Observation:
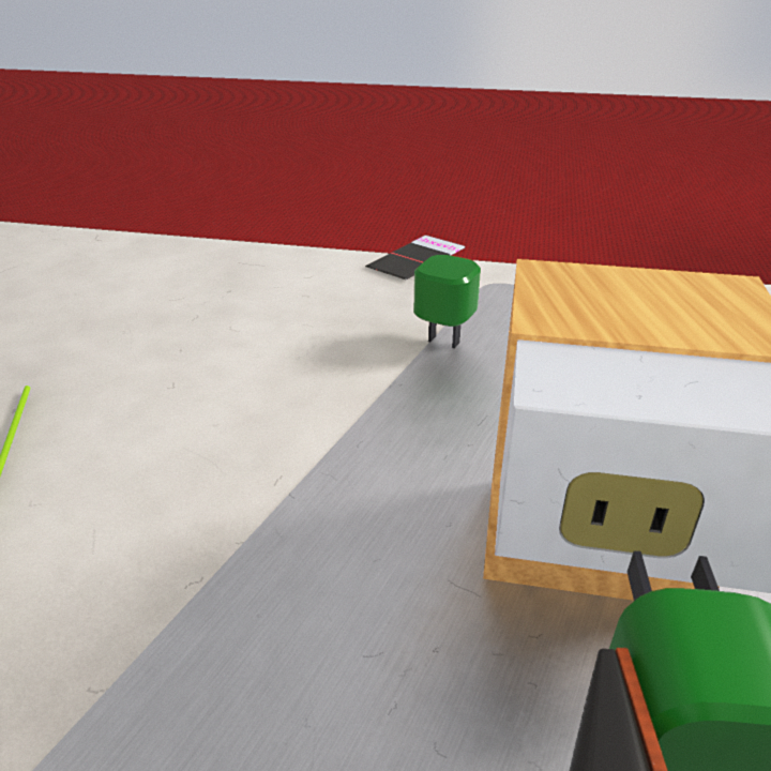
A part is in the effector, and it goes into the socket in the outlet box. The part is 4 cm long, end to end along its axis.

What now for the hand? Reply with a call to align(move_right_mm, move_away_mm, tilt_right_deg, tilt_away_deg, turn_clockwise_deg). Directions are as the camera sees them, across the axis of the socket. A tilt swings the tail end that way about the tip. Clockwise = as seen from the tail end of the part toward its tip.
align(-5.7, 0.5, -5, -3, -1)
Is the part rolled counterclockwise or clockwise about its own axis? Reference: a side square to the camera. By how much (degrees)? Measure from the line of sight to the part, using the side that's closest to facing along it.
clockwise, 24 degrees
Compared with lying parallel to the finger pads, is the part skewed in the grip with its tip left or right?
right
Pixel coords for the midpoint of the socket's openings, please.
[629, 516]
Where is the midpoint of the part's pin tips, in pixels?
[665, 562]
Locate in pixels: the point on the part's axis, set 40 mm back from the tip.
[728, 766]
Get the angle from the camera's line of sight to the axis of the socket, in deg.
44 degrees
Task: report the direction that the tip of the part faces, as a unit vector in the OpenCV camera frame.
[0.09, -0.57, 0.82]
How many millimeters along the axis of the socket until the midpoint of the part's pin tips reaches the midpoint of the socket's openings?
15 mm
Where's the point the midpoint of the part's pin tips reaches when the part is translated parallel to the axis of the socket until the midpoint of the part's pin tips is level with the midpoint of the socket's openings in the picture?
[655, 512]
